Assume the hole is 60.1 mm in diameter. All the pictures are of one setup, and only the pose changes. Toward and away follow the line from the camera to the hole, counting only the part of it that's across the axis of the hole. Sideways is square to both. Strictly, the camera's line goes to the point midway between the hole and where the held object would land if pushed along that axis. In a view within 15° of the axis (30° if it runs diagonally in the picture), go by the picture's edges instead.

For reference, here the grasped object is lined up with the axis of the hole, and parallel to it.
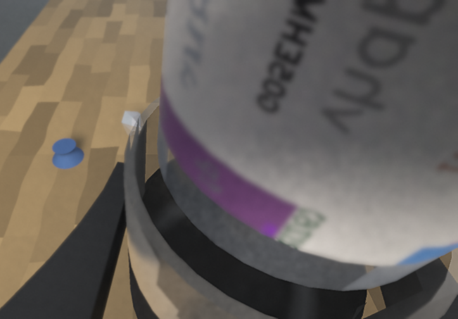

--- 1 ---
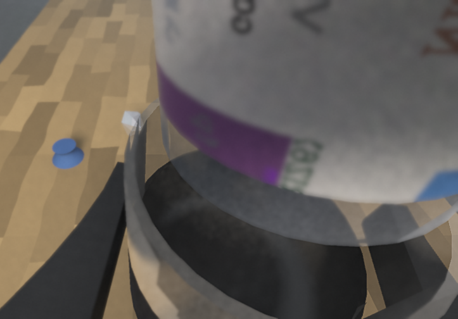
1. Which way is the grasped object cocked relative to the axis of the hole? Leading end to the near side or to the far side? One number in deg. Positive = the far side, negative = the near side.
-1

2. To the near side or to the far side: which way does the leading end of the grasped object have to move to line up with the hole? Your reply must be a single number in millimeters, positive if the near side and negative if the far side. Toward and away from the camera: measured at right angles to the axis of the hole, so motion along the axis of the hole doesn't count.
3

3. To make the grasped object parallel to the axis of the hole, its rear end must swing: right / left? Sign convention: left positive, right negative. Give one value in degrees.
-9
